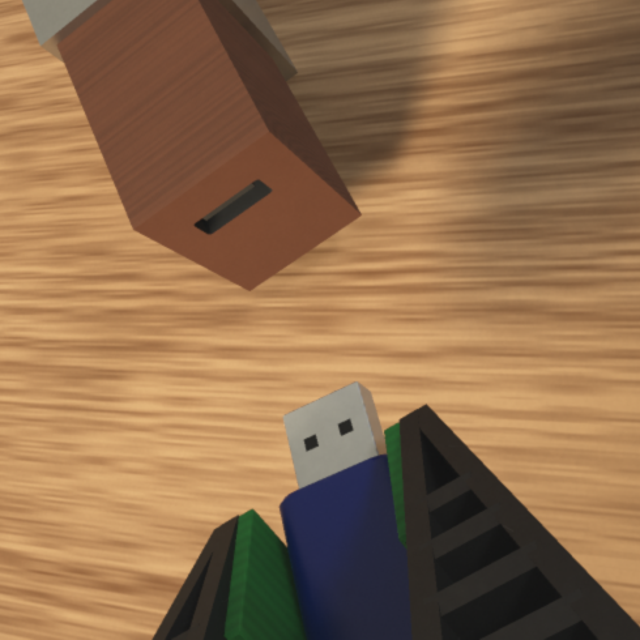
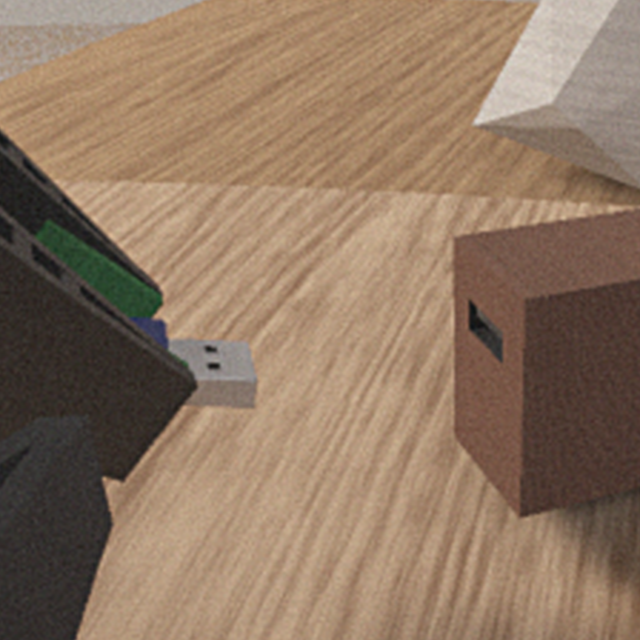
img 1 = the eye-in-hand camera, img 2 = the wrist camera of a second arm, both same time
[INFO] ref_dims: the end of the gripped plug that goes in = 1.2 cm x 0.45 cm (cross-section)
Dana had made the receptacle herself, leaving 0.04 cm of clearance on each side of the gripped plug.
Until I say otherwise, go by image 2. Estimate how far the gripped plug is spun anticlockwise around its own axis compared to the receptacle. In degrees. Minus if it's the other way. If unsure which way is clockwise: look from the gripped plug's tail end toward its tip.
0
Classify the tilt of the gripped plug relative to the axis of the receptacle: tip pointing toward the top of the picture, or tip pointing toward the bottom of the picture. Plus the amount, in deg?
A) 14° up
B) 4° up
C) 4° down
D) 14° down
D
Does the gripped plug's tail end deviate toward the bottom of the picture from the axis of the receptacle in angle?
no
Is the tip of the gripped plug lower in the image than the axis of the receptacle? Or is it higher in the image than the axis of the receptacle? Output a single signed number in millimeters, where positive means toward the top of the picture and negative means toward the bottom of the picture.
+0.2
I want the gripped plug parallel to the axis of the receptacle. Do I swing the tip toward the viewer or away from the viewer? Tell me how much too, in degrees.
1° away
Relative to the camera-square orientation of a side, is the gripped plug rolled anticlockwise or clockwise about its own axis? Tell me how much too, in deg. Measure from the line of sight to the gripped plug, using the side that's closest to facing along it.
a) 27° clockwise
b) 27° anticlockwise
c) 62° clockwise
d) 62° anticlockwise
a
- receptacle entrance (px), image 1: (233, 207)
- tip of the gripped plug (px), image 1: (326, 402)
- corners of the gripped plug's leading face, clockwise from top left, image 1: (281, 415), (357, 379), (371, 390), (297, 424)
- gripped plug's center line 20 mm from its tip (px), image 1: (362, 543)
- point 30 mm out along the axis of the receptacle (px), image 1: (312, 370)
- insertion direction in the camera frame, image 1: [-0.41, -0.80, 0.44]
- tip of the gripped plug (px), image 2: (251, 374)
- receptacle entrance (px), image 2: (485, 330)
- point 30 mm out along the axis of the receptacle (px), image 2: (287, 368)
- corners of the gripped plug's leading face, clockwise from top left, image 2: (249, 341), (258, 379), (254, 409), (245, 369)
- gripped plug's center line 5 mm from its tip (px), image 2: (216, 372)
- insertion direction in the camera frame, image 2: [0.91, -0.19, 0.38]
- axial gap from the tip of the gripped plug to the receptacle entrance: 35.1 mm
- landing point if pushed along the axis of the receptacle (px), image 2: (484, 329)
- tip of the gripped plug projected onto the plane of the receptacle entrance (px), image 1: (231, 208)
